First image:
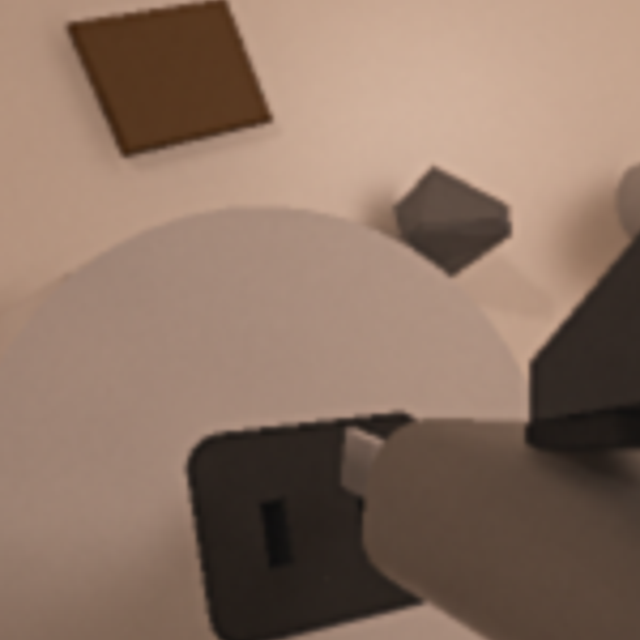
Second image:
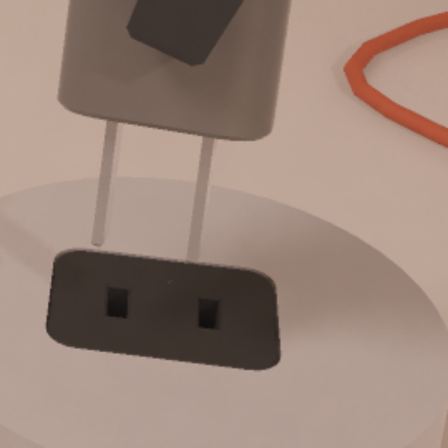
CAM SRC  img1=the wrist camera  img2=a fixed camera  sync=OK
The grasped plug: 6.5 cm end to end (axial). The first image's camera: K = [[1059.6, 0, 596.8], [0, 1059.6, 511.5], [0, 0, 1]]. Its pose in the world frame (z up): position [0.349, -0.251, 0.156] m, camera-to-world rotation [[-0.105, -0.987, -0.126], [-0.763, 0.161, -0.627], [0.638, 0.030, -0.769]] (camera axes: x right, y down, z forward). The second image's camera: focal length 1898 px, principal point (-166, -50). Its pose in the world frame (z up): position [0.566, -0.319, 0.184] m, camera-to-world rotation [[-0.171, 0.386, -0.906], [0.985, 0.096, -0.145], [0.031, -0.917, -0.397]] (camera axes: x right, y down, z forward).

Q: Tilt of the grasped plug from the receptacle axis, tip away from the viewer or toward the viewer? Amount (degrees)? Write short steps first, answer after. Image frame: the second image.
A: Tip at (146, 248)
20 mm back along its center line: (165, 105)
If it were straight, that would be at (161, 118)
The difference has a component of 16.5 px away from the viewer
At about 3.5 px/mm, that's 16.5 / 3.5 = 4.7 mm
Its rear end leans asin(4.7 / 20) = 14° that way, so its tip points toward the viewer
Answer: toward, 14°

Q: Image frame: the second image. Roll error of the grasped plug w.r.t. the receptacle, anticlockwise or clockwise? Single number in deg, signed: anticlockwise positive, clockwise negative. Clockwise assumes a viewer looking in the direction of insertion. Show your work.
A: Across its tip, its midline runs from (94, 239) to (199, 258)
Matched to the receptacle, that would run from (94, 241) to (199, 256)
So it's rolled about 8° clockwise
Answer: -8

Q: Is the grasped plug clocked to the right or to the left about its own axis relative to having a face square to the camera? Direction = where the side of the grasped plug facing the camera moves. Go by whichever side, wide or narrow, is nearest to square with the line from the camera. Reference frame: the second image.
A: left

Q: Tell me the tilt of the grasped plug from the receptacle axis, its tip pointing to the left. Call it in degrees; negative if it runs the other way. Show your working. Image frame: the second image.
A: Tip at (146, 248)
20 mm back along its center line: (165, 105)
If it were straight, that would be at (161, 118)
The difference has a component of 2.3 px to the right
At about 7.7 px/mm, that's 2.3 / 7.7 = 0.3 mm
Its rear end leans asin(0.3 / 20) = 1° that way, so its tip points to the left
Answer: 1

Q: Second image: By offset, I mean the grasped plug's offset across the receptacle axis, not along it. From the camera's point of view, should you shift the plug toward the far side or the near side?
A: The far side

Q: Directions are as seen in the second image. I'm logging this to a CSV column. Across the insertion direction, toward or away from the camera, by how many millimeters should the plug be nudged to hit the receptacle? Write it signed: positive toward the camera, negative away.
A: -8.1

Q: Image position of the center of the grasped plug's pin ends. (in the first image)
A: (398, 457)

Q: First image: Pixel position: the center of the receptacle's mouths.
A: (326, 525)

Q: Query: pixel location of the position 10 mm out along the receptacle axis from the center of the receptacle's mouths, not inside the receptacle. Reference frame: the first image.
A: (364, 528)

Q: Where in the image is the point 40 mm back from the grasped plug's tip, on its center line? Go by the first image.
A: (620, 560)

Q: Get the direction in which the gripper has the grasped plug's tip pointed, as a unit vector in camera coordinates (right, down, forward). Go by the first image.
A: [-0.63, -0.26, 0.73]

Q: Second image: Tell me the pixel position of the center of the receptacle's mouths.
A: (163, 306)

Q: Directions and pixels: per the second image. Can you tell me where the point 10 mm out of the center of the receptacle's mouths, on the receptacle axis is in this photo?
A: (170, 245)

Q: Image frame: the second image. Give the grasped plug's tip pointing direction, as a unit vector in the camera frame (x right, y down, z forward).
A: [-0.10, 0.98, 0.18]

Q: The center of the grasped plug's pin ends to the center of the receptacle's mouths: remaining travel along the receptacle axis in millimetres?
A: 13.9 mm

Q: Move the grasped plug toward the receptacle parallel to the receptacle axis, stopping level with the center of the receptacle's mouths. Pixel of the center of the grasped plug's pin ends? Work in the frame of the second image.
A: (137, 335)

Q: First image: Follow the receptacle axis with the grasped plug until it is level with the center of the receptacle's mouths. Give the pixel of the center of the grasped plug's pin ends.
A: (343, 458)
